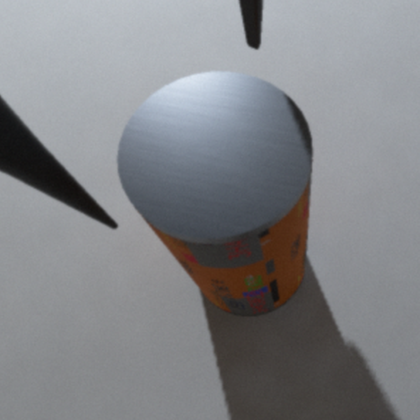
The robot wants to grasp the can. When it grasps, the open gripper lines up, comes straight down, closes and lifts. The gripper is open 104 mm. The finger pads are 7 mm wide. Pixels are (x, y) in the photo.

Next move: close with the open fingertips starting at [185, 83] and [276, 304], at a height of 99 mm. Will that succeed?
Yes
